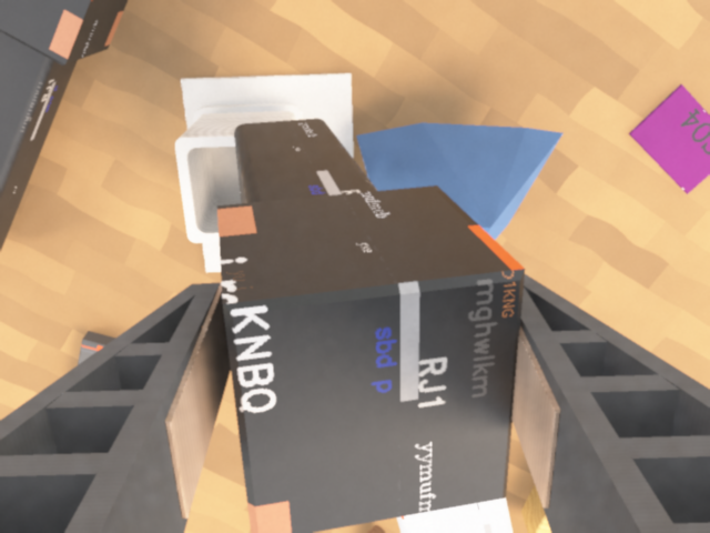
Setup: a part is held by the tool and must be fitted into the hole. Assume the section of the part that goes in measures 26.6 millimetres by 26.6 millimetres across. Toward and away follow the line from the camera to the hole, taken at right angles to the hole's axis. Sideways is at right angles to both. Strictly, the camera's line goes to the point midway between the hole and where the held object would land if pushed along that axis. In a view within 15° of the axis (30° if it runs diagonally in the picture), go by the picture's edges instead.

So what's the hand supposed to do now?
Tilt the part's tail end 10° left and 5° to the far side, pivoting on its leading end. Move the part 10.1 mm left and 14.4 mm to the far side. Then guide it straight in.
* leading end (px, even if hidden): (283, 165)
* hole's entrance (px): (236, 190)
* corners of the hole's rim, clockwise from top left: (185, 147), (277, 145), (284, 231), (196, 234)
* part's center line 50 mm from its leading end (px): (307, 225)
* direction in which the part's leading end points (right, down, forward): [-0.20, -0.40, 0.89]
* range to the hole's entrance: 20.9 cm
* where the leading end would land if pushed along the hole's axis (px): (284, 161)
